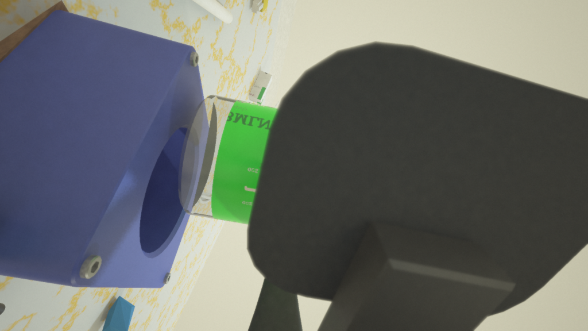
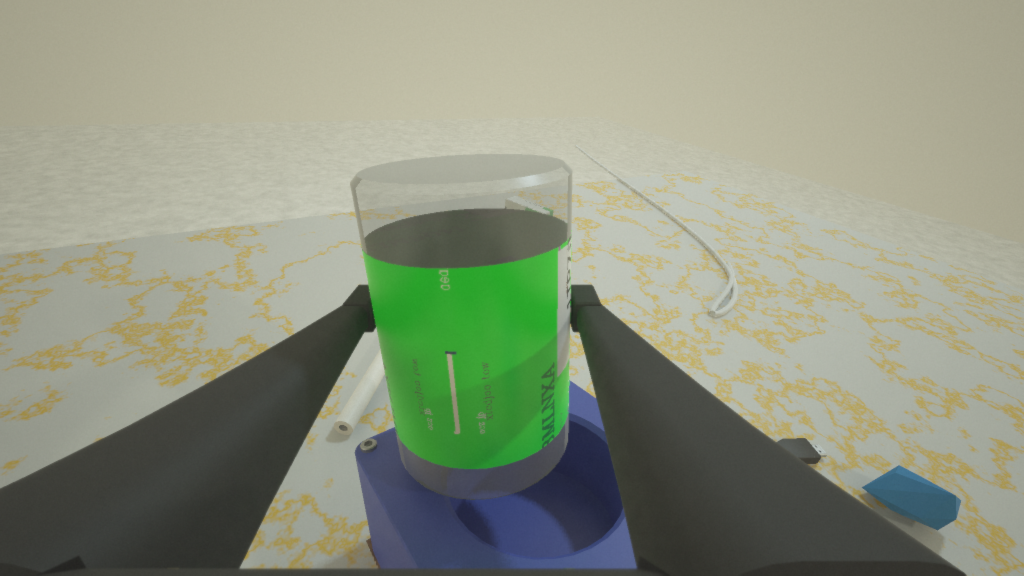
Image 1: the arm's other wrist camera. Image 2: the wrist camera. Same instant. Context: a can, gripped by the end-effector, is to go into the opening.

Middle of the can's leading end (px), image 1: (201, 154)
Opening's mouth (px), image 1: (176, 189)
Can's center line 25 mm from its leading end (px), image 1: (249, 163)
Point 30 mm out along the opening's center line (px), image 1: (234, 201)
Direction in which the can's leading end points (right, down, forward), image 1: [-0.98, -0.19, -0.10]
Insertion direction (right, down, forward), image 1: [-0.97, -0.22, -0.11]
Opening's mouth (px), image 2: (535, 467)
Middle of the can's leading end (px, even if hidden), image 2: (484, 433)
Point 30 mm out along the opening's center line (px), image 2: (537, 399)
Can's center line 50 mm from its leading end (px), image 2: (474, 312)
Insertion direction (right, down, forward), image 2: [0.00, 0.92, 0.40]
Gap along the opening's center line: 8.5 mm
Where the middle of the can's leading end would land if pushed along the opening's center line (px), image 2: (485, 451)
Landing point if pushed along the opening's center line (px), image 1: (184, 150)
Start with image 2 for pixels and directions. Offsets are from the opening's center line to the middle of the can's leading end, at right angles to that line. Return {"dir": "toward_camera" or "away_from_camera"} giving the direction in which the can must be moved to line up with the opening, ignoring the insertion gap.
{"dir": "toward_camera"}
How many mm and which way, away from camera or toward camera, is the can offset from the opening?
8.2 mm away from the camera.
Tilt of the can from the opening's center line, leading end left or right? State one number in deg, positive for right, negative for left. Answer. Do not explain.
2
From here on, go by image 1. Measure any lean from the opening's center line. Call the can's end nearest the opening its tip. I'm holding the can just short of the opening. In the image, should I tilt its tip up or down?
Up
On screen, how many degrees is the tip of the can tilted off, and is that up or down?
2°, down
